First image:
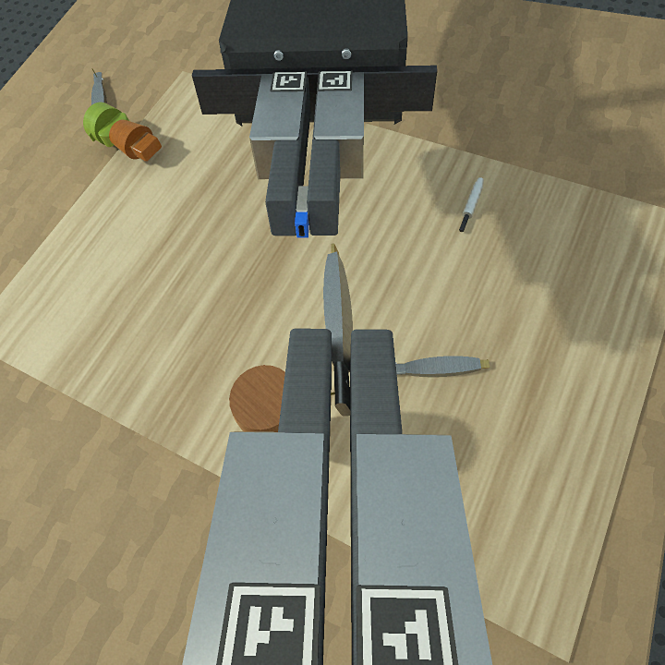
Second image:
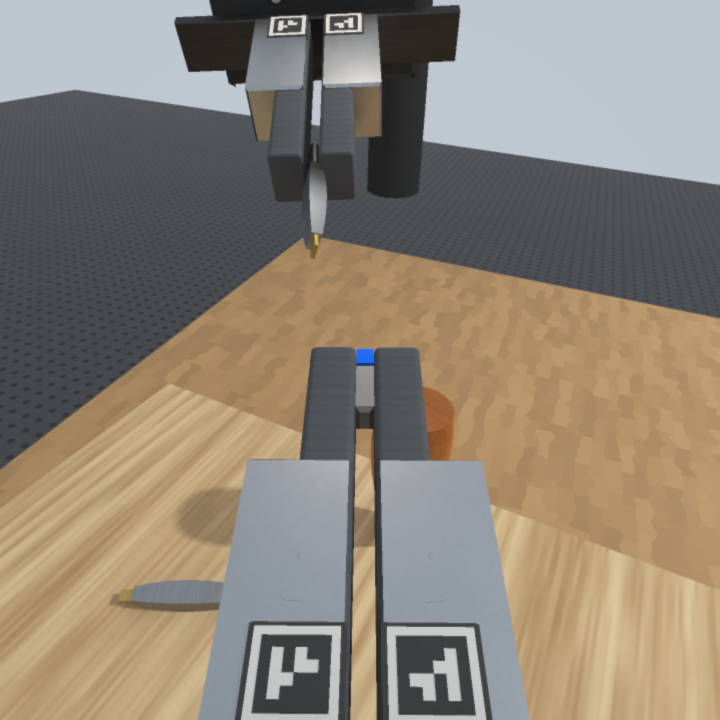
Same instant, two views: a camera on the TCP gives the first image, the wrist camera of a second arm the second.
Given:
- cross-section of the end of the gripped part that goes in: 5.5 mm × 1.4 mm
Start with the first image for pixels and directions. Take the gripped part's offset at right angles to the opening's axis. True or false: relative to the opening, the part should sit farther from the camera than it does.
True

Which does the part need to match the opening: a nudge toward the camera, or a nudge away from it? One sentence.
It needs a nudge away from the camera.

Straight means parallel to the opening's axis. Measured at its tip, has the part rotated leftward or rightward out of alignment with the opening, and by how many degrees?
Leftward, 4°

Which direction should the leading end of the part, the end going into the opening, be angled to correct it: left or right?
right

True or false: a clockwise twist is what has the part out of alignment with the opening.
False

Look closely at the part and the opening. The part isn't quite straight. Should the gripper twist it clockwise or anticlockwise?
clockwise

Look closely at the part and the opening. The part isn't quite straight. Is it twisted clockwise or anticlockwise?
anticlockwise

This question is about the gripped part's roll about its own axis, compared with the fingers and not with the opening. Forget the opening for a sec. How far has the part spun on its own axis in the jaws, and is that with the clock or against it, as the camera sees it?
20 degrees against the clock

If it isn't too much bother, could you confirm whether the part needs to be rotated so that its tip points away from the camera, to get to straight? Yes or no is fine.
No

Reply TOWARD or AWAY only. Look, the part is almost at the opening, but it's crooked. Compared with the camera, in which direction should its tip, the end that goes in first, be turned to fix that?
TOWARD

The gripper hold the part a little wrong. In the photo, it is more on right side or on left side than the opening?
Right side
